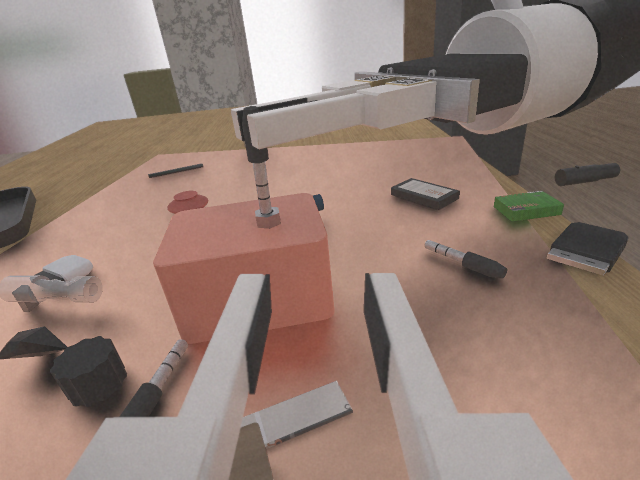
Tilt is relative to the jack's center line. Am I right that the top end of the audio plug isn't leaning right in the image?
No
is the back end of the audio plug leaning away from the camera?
no
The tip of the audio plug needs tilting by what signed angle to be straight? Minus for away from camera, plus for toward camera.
+5°
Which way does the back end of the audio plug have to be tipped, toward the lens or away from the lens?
Away from the lens
